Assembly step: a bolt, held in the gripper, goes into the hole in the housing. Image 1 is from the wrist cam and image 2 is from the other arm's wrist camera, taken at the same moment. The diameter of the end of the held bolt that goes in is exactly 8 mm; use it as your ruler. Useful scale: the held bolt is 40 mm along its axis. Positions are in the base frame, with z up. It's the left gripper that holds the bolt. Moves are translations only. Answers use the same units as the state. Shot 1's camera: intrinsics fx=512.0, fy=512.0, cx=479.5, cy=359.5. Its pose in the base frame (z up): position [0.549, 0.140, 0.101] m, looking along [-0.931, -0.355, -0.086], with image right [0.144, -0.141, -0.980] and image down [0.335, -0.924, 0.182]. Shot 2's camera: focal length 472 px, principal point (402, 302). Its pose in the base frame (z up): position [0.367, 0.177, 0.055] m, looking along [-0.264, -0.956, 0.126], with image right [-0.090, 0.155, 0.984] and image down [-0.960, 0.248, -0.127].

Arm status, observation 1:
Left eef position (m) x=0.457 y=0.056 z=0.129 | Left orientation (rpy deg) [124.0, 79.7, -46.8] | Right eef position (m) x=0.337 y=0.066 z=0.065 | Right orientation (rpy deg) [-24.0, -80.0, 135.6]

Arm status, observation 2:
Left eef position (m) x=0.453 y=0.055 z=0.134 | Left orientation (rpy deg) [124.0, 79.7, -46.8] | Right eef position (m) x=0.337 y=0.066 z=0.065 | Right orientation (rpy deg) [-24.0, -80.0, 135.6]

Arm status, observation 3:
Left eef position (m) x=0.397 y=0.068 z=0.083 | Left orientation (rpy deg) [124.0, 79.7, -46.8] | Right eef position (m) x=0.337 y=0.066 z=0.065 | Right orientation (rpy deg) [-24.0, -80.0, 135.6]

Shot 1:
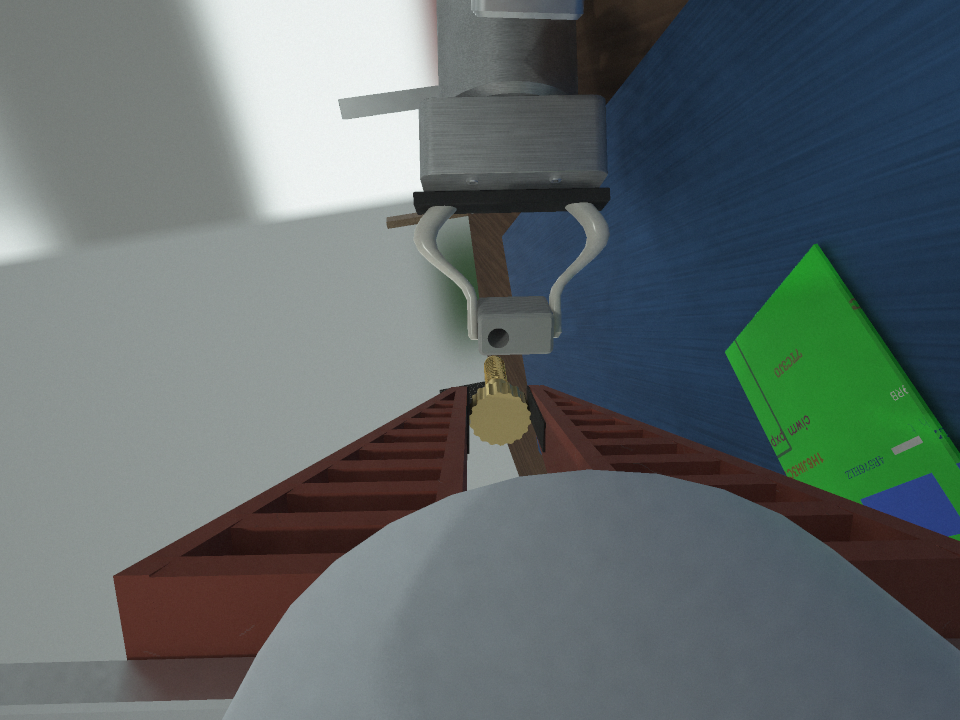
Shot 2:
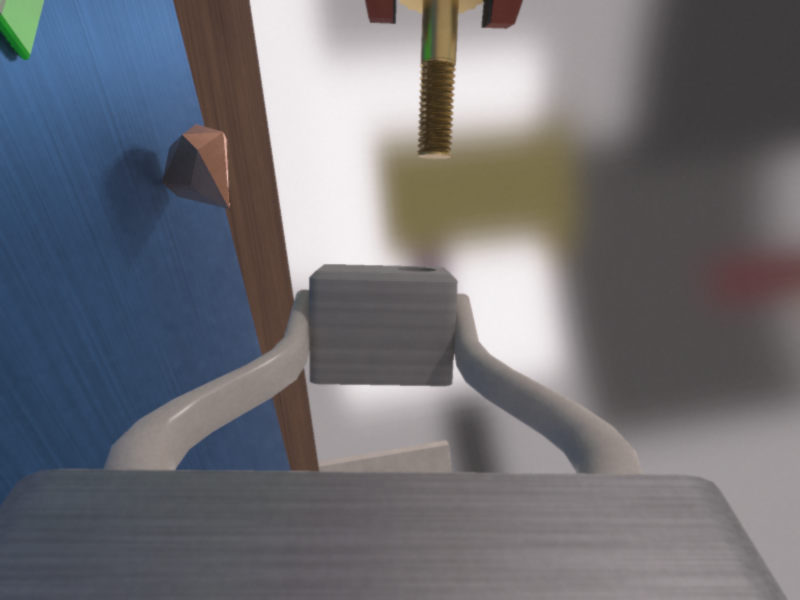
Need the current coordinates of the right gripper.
x=0.337 y=0.066 z=0.065
